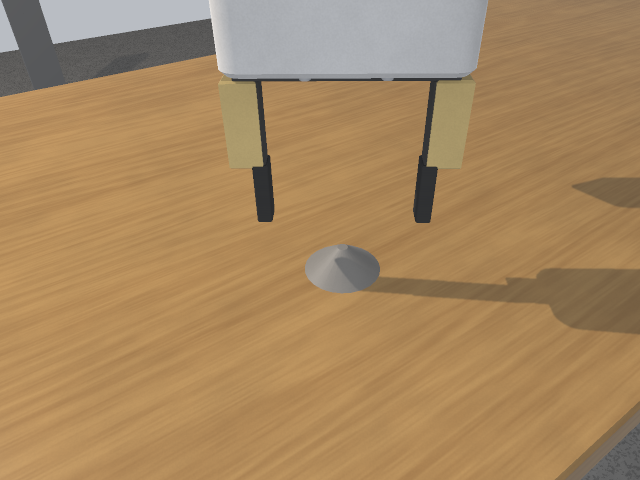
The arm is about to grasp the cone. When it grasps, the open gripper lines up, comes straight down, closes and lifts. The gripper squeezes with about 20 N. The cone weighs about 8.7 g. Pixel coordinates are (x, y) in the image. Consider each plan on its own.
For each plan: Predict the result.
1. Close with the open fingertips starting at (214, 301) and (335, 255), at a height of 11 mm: A finger hits the cone on the way in.
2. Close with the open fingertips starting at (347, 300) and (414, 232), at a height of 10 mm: The fingers miss it, and close on air.
